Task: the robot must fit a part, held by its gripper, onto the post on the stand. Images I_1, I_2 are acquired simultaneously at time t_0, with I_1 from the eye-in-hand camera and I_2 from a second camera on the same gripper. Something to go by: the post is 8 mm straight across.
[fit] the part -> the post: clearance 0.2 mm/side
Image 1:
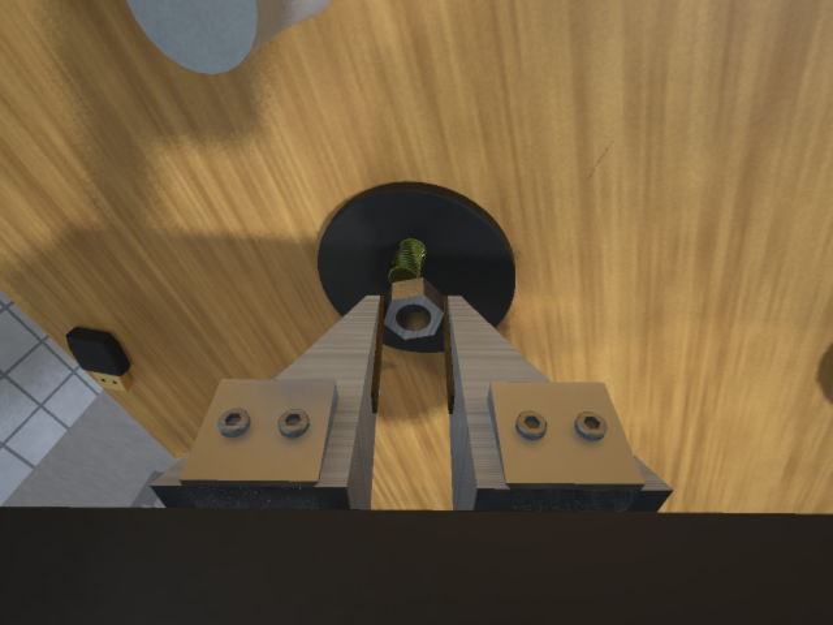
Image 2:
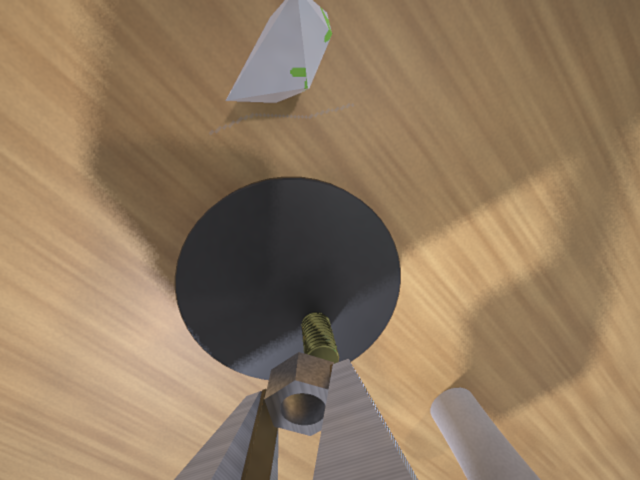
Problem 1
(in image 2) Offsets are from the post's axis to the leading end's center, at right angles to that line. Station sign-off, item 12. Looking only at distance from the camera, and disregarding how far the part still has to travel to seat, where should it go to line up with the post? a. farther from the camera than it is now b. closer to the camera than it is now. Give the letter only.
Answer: a

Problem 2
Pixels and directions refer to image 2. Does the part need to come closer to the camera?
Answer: No.

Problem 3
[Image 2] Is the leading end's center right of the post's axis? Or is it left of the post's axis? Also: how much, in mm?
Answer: left, 4.0 mm

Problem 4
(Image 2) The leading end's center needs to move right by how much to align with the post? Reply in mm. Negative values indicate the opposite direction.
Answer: +4.0

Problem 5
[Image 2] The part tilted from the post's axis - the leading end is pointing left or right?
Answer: right
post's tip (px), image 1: (403, 279)
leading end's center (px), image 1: (413, 299)
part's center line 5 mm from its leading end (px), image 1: (413, 313)
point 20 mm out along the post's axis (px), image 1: (386, 333)
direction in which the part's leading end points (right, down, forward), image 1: [0.00, -0.65, 0.76]
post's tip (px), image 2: (322, 360)
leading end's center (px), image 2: (305, 378)
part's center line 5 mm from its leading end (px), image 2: (304, 400)
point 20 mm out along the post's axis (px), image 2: (339, 453)
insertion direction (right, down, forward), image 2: [-0.13, -0.30, 0.94]
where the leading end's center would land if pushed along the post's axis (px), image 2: (304, 361)
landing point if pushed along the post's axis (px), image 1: (416, 287)

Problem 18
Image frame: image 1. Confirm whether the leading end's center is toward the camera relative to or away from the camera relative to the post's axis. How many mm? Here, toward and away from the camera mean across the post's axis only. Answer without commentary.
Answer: away, 1.3 mm

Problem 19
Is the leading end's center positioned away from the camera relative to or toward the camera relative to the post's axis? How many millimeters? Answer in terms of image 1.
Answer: away, 1.3 mm
